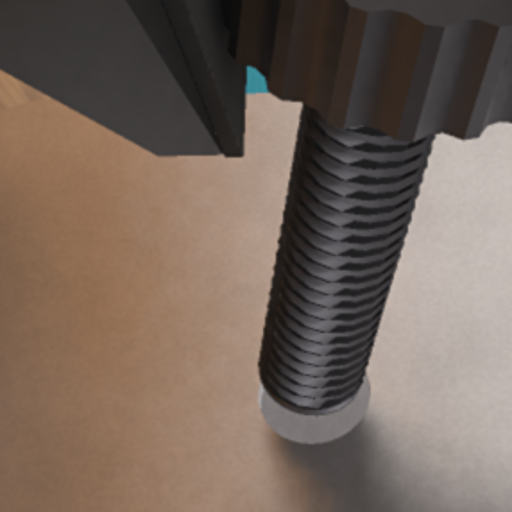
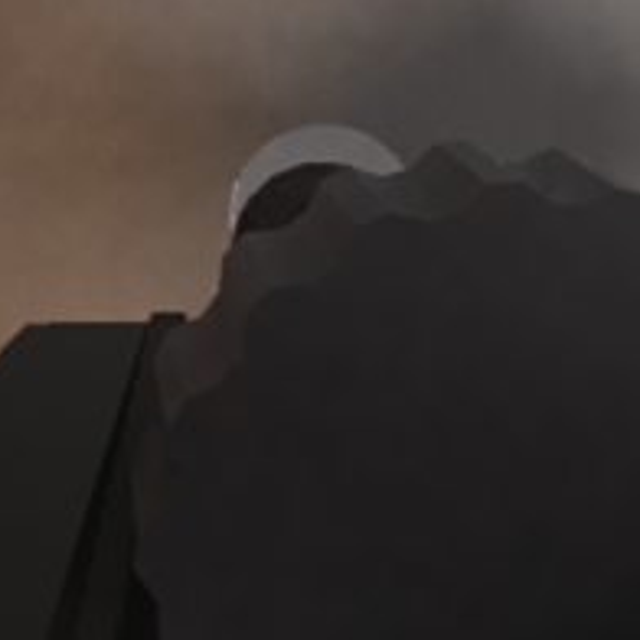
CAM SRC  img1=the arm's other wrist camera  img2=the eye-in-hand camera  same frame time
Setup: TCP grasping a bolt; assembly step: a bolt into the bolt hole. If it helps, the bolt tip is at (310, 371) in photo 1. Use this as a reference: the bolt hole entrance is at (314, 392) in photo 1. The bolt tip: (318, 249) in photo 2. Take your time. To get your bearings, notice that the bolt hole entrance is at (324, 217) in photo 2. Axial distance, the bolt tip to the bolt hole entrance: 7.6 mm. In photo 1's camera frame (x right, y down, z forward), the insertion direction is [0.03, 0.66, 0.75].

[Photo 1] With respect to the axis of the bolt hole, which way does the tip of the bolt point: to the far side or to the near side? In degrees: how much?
Near side, 1°
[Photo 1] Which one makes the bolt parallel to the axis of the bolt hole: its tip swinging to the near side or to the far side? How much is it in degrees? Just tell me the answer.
Far side, 1°
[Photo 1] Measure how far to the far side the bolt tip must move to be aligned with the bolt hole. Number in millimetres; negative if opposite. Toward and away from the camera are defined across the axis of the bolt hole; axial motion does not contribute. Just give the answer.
1.0
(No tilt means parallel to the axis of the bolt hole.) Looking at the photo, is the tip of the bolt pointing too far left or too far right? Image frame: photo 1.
It's pointing too far left.
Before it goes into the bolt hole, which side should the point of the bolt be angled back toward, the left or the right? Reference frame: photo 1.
It should be angled back toward the right.
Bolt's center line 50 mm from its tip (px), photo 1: (367, 127)
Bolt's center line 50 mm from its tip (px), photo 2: (419, 402)
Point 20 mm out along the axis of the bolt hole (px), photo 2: (305, 276)
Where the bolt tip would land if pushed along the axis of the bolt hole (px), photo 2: (325, 227)
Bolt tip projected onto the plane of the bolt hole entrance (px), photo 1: (314, 398)
